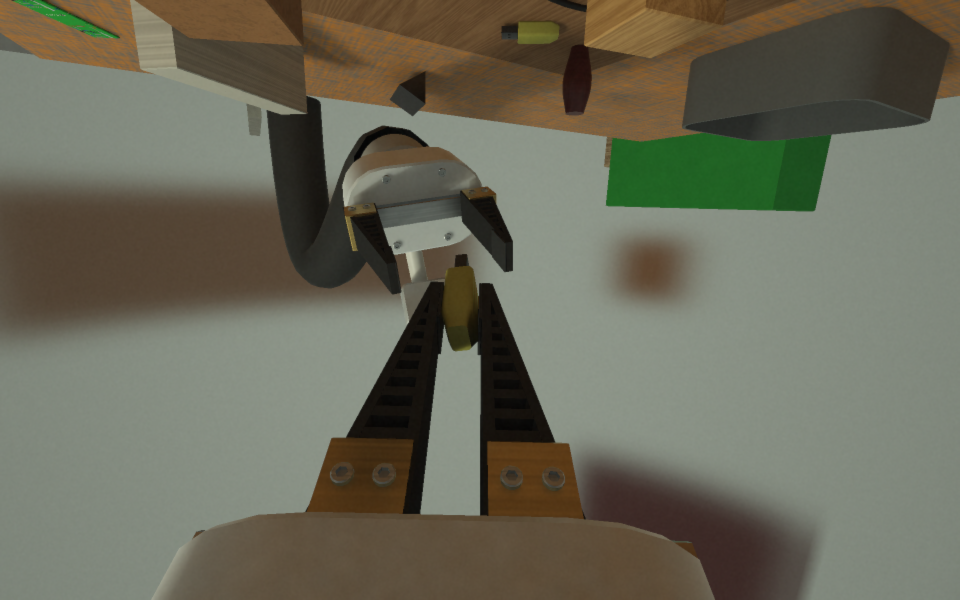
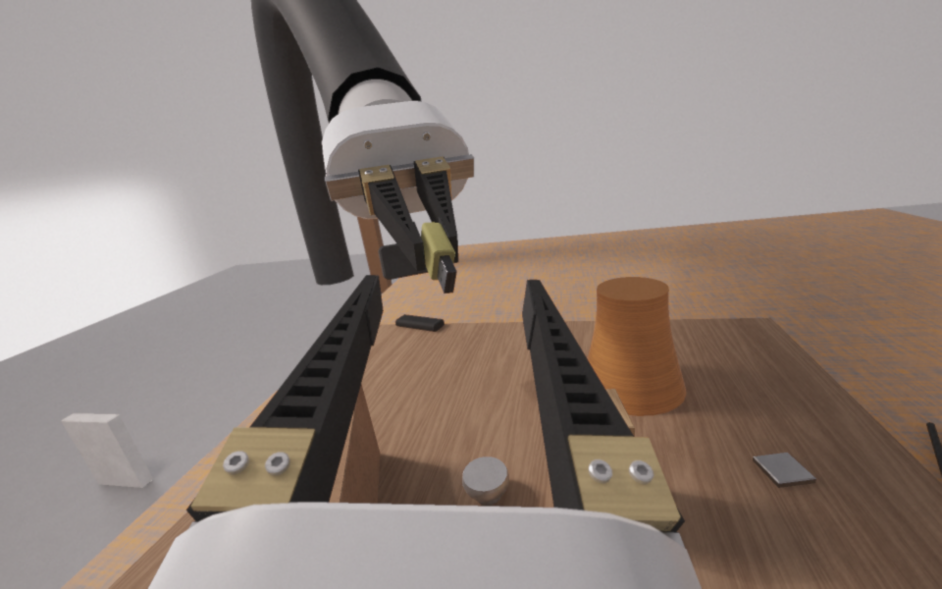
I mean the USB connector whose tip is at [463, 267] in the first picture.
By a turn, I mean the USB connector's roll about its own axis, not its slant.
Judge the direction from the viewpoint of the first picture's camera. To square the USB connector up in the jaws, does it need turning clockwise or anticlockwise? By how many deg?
10° clockwise
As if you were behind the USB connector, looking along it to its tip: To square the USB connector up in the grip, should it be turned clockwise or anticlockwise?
clockwise
